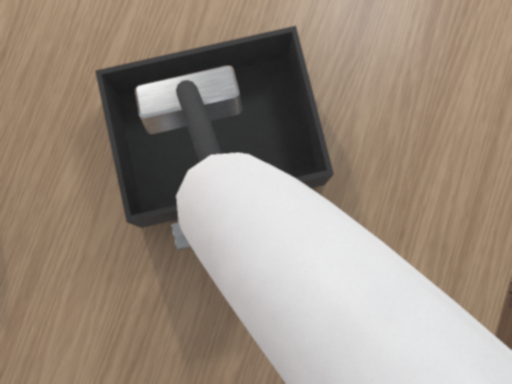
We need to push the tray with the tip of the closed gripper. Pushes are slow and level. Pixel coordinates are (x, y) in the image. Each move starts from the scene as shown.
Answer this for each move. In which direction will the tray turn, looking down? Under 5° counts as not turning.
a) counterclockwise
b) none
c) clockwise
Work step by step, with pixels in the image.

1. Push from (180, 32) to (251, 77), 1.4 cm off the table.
Center of mass: (216, 132)
Looking along the push, its line passes 5.6 cm left of the center of mass.
Pushing on the left turns it clockwise.
Answer: c

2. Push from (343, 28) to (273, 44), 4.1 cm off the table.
Center of mass: (216, 132)
Looking along the push, its line passes 5.4 cm right of the center of mass.
Pushing on the right turns it counterclockwise.
Answer: a

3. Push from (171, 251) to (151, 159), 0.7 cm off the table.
Center of mass: (216, 132)
Looking along the push, its line passes 5.7 cm left of the center of mass.
Pushing on the left turns it clockwise.
Answer: c
